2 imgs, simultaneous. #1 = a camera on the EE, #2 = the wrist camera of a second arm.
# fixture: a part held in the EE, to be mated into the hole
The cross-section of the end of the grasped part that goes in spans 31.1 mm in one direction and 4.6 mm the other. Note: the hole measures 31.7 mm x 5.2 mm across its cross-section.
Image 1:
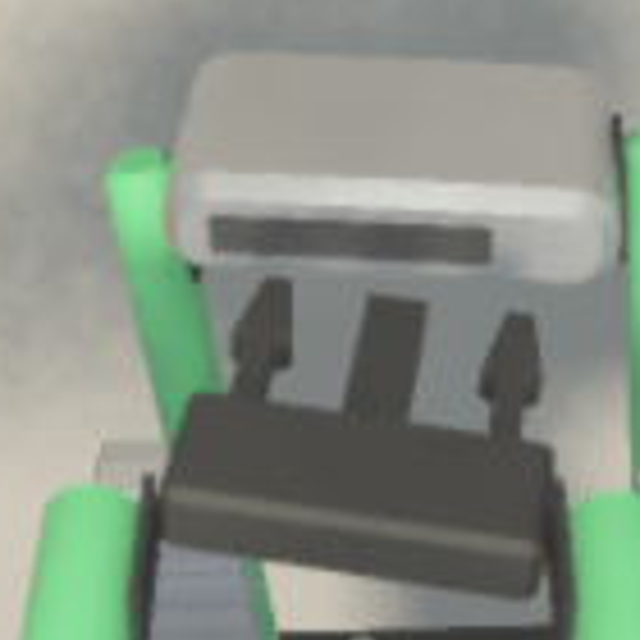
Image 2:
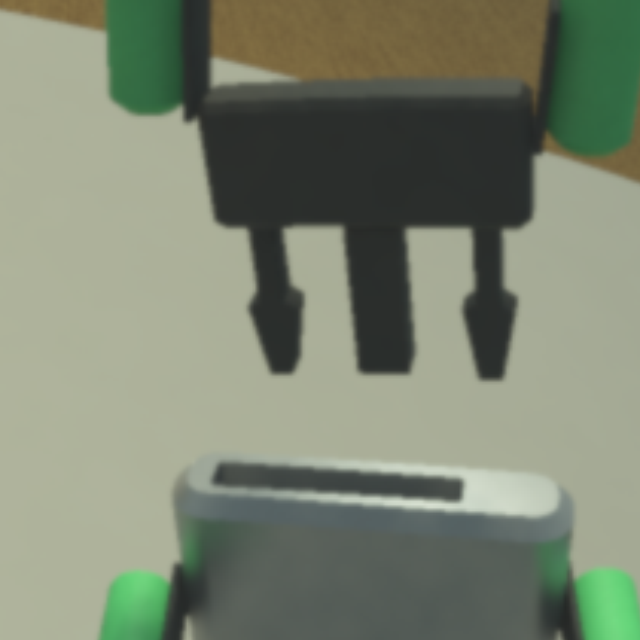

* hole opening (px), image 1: (349, 240)
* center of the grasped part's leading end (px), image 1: (397, 312)
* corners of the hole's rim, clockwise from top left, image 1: (206, 214), (495, 228), (492, 266), (208, 252)
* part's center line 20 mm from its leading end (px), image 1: (369, 440)
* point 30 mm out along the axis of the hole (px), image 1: (328, 417)
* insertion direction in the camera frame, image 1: [0.06, -0.70, 0.71]
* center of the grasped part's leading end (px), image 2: (387, 366)
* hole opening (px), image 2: (337, 481)
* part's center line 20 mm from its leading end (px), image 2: (373, 214)
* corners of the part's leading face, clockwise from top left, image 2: (277, 353), (507, 359), (503, 381), (268, 374)
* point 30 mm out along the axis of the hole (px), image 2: (331, 269)
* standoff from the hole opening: 15.9 mm
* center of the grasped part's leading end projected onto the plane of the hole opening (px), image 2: (386, 472)
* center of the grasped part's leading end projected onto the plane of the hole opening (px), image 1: (404, 224)

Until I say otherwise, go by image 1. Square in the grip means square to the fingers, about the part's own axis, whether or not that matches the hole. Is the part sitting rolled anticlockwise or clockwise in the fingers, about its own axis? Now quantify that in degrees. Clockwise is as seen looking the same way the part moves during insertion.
3° clockwise

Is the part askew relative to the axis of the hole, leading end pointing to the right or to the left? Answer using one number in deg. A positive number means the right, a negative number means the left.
5

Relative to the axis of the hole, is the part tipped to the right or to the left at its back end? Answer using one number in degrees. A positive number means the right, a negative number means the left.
-5

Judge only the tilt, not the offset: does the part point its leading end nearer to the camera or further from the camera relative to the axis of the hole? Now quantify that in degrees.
1° nearer

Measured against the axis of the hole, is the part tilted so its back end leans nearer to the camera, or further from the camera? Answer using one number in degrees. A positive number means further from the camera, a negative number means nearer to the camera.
1

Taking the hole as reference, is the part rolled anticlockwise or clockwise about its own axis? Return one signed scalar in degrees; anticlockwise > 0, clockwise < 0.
-3

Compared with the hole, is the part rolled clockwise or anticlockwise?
clockwise

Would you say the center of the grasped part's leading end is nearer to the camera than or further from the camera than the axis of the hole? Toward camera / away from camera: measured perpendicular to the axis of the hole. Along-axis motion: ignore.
nearer

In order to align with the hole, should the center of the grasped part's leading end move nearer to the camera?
no

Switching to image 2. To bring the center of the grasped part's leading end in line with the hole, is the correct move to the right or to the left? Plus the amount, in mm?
6.2 mm left

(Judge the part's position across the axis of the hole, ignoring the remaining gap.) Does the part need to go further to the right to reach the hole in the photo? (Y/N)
N
